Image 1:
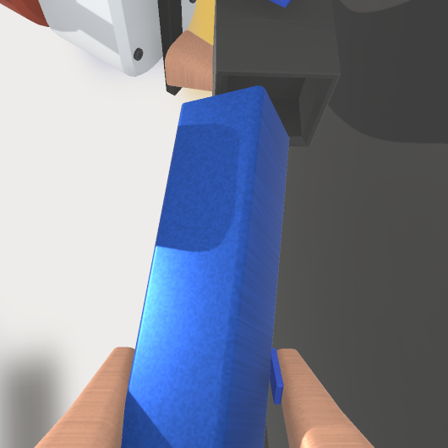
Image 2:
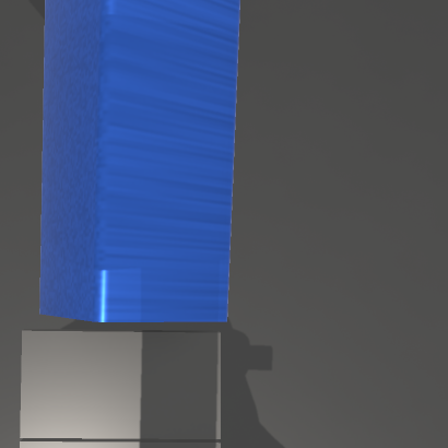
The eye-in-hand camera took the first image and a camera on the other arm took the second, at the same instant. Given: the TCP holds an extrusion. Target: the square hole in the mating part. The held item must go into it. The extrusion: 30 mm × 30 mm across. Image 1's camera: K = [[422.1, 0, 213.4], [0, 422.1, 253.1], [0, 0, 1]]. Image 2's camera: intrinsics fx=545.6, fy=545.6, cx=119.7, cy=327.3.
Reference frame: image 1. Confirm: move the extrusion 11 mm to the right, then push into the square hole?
No. Swing the extrusion's tail end 7.2° to the right, pivoting on its tip. Roll it 28.2° clockwise, as seen from its tail end. Then make that move, and push it straight in.
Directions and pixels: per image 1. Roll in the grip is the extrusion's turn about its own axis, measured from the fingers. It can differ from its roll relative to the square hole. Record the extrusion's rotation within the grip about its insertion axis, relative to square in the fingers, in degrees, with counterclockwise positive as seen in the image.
+28.3°
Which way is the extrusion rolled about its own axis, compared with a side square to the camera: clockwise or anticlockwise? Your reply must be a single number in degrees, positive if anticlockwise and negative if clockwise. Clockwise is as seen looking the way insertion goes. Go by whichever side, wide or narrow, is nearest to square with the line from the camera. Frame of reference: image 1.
28.0
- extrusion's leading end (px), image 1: (237, 123)
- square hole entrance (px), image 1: (268, 113)
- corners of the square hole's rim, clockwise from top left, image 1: (228, 80), (324, 83), (302, 141), (222, 139)
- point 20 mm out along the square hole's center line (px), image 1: (271, 162)
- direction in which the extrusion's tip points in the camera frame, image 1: [0.13, -0.93, 0.34]
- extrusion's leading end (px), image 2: (129, 317)
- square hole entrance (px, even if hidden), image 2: (120, 334)
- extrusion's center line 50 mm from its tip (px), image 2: (136, 72)
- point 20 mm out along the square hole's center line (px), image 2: (120, 248)
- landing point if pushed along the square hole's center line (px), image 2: (129, 331)
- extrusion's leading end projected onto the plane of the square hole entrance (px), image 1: (237, 116)
